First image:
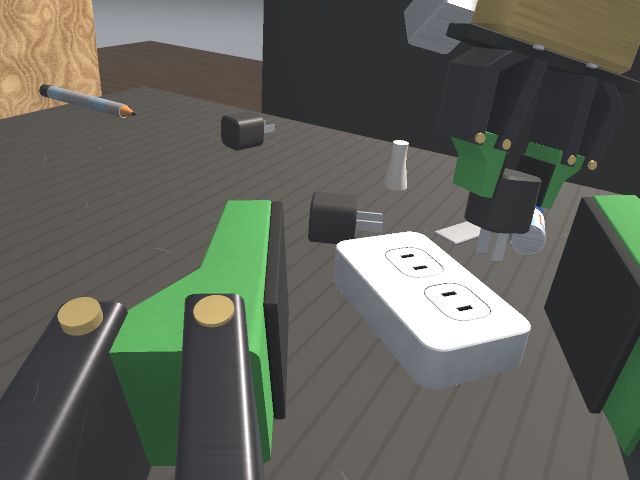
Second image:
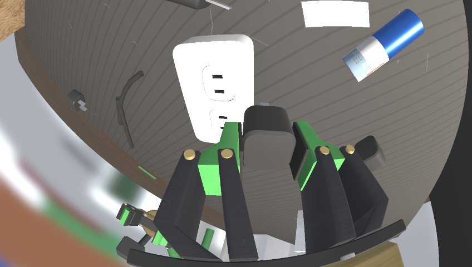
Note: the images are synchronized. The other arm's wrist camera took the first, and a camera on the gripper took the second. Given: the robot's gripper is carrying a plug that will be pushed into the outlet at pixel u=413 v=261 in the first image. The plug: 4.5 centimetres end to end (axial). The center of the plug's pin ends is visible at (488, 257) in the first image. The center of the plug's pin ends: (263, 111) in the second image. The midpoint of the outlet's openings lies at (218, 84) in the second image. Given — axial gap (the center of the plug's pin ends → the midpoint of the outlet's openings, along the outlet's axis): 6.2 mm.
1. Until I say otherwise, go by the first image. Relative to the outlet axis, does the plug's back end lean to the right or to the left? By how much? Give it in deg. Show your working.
Tip at (488, 257)
30 mm back along its center line: (501, 200)
If it were straight, that would be at (500, 204)
The difference has a component of 0.9 px to the right
At about 2.08 px/mm, that's 0.9 / 2.08 = 0.4 mm
Its back end leans asin(0.4 / 30) = 1° that way, so its tip points to the left
Answer: 1 degree right
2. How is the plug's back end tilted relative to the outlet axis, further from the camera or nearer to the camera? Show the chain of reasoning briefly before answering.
If it were straight, the plug would be seen about 63° from end-on
It's seen about 76° from end-on
Its back end leans 76 - 63 = 13° further from the camera, so its tip points nearer to the camera
Answer: further
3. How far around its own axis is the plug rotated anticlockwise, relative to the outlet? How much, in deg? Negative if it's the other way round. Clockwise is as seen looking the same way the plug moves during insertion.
-2
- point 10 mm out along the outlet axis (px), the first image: (416, 244)
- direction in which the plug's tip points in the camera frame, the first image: [-0.14, 0.95, 0.27]
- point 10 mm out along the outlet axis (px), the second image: (214, 91)
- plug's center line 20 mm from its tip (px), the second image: (265, 126)
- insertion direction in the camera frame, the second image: [0.22, -0.71, 0.67]
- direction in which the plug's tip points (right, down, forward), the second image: [0.08, -0.60, 0.79]
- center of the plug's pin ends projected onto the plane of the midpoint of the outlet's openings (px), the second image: (264, 106)
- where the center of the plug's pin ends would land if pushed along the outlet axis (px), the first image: (486, 267)
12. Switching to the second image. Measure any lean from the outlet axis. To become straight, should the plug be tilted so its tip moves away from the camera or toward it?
It should be tilted so its tip moves toward the camera.
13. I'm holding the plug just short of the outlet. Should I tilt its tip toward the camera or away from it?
Toward the camera.
